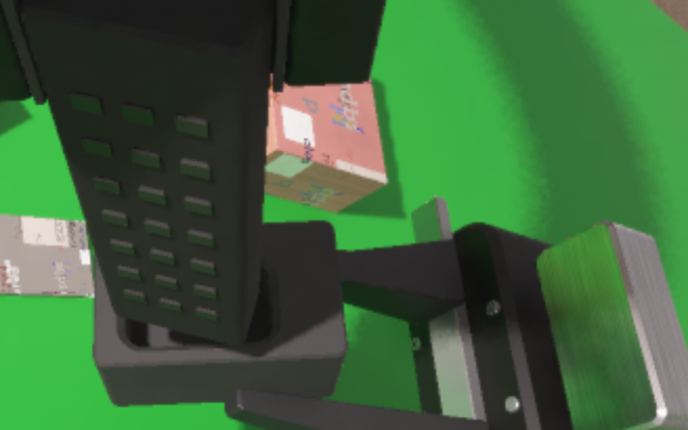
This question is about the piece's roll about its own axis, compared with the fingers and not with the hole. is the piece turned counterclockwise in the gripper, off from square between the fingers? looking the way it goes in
no
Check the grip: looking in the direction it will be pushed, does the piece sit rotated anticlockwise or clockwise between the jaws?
It sits rotated clockwise between the jaws.
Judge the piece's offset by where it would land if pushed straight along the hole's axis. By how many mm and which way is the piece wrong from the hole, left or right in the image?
3 mm left
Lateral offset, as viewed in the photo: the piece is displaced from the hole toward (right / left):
Left
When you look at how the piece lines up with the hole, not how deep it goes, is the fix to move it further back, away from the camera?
Yes
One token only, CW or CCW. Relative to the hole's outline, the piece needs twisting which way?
CCW
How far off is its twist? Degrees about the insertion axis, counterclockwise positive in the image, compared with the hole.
-18
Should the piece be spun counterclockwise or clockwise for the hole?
Counterclockwise
